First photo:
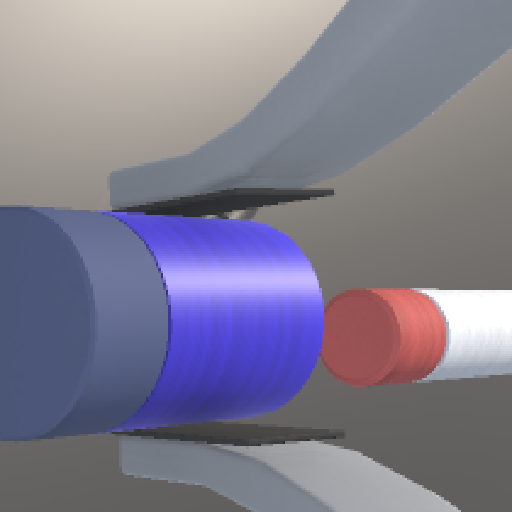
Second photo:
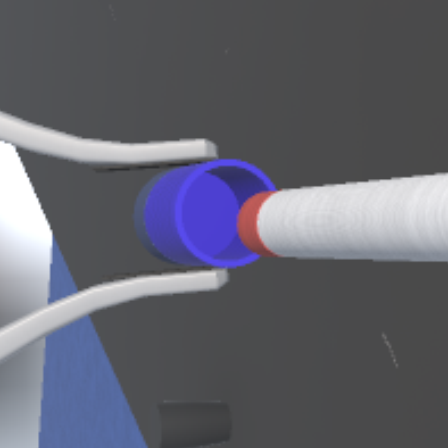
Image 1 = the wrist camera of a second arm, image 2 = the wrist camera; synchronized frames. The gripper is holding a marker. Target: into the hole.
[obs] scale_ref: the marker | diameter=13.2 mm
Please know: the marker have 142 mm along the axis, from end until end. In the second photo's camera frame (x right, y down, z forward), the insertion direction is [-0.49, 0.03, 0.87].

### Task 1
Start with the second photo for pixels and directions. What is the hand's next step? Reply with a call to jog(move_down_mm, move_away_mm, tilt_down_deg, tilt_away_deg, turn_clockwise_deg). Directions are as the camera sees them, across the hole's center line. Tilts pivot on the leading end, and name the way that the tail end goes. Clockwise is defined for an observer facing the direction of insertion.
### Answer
jog(-2.8, -0.3, 0, 0, 0)
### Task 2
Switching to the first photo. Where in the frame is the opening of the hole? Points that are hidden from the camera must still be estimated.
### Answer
(241, 319)
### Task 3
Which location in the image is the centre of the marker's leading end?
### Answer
(353, 337)
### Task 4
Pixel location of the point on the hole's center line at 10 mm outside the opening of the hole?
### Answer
(288, 318)
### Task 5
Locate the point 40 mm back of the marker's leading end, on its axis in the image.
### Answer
(492, 332)
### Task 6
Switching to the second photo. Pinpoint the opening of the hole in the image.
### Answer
(229, 213)
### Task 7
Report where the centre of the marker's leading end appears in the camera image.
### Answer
(267, 224)
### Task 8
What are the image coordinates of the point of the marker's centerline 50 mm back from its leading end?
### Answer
(359, 220)
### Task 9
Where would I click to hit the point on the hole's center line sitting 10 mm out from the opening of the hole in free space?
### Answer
(242, 212)
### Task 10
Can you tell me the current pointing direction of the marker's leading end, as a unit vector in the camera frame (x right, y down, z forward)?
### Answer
[-0.49, 0.03, 0.87]
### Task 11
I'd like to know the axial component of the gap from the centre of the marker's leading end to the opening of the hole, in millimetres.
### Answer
25.5 mm
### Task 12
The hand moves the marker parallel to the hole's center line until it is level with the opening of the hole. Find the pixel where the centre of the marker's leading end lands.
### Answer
(231, 225)
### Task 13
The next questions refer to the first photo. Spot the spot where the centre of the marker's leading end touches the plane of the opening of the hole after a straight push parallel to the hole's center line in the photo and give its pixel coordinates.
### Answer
(240, 342)
